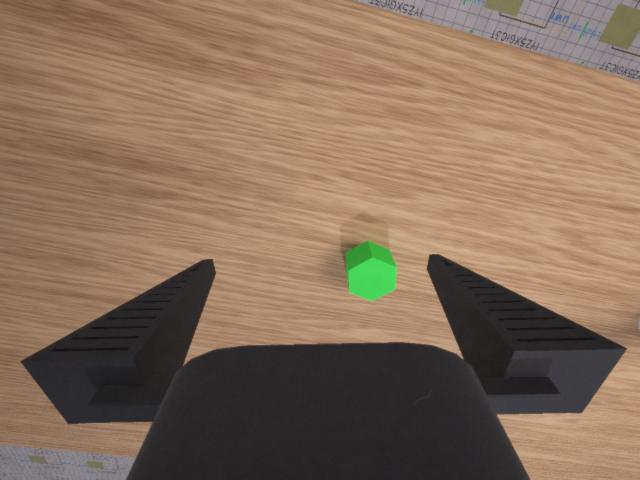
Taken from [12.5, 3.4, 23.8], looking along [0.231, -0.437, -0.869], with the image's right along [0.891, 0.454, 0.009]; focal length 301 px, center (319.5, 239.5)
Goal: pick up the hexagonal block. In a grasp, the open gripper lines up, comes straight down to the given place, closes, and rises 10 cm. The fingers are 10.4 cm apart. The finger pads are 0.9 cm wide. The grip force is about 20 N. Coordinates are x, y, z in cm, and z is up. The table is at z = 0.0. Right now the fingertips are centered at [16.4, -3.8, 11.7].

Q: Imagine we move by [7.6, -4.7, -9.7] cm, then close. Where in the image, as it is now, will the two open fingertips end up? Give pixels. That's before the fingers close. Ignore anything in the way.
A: [313, 275] and [430, 272]

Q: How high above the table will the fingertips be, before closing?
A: 2.0 cm

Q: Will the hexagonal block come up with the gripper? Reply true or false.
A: true

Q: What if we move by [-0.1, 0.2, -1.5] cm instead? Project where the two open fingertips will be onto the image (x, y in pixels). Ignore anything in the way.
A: [222, 246] and [419, 242]

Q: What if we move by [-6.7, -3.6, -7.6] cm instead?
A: [138, 207] and [285, 204]
